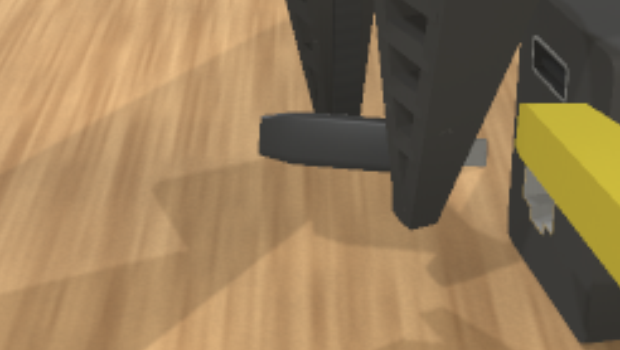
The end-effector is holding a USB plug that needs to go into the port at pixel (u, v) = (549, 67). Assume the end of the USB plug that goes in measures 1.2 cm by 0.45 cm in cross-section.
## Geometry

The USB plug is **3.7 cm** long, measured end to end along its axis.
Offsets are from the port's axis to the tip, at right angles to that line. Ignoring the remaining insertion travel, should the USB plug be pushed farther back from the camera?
No.
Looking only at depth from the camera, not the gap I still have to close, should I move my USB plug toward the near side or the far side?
Toward the near side.
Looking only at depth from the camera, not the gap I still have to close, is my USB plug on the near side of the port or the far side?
It's on the far side.
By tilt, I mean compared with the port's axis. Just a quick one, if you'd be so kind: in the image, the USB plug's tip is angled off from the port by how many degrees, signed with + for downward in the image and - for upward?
+9.9°
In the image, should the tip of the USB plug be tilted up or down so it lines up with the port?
up
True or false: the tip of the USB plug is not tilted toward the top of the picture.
True
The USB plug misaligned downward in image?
Yes
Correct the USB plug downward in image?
No
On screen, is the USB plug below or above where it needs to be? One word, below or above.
below
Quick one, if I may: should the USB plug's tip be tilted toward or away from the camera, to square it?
Away
